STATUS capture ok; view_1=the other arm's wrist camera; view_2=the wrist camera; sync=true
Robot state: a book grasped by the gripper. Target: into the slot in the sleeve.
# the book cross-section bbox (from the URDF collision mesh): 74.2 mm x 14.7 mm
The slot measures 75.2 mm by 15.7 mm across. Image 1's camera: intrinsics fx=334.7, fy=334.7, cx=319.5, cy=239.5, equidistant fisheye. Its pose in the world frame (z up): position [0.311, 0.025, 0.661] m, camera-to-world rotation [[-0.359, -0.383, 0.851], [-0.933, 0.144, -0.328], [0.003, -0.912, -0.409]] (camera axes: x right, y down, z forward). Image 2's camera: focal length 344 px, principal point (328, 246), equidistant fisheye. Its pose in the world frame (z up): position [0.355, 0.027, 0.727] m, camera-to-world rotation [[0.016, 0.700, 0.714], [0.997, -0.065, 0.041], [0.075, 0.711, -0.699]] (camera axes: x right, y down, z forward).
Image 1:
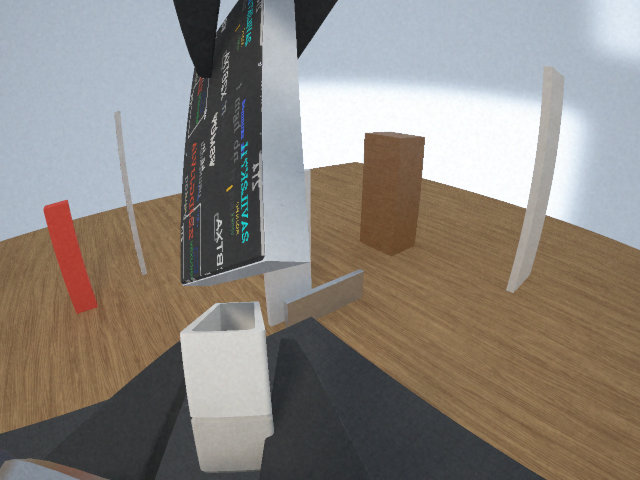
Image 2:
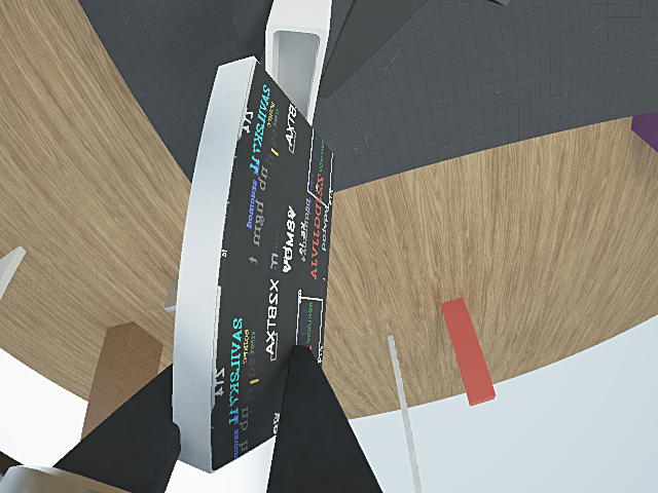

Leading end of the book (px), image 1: (228, 277)
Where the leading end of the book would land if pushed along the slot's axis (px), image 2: (291, 95)
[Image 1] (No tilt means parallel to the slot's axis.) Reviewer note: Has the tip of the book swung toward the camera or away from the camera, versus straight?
The tip has swung 6° toward the camera.
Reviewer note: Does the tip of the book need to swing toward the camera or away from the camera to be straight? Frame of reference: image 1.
The tip needs to swing 6° away from the camera.
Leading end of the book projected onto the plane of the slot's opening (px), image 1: (230, 313)
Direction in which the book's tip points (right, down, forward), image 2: [0.06, -0.98, 0.17]
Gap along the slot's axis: 12.2 mm
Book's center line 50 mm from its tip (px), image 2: (273, 248)
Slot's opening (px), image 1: (232, 312)
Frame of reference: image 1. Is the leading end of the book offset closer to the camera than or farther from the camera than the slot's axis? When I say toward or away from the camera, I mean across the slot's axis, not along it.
Closer
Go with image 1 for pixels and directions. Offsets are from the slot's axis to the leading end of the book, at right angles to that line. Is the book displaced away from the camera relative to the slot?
No
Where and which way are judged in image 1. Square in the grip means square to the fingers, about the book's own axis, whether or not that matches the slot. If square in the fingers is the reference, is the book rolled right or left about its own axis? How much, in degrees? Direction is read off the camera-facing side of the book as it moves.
Right, 20°
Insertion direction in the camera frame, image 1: [0.05, 0.99, -0.09]
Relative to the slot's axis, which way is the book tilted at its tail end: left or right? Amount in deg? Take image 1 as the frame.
0°
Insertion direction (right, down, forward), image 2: [0.05, -0.96, 0.27]
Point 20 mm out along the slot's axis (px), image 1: (229, 254)
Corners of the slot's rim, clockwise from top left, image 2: (273, 29), (321, 34), (302, 150), (271, 147)
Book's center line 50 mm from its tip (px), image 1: (228, 142)
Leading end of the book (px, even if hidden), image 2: (288, 118)
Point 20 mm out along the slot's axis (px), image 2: (285, 141)
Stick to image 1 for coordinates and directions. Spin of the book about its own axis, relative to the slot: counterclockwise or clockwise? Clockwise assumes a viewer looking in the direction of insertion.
Counterclockwise
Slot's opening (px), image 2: (290, 101)
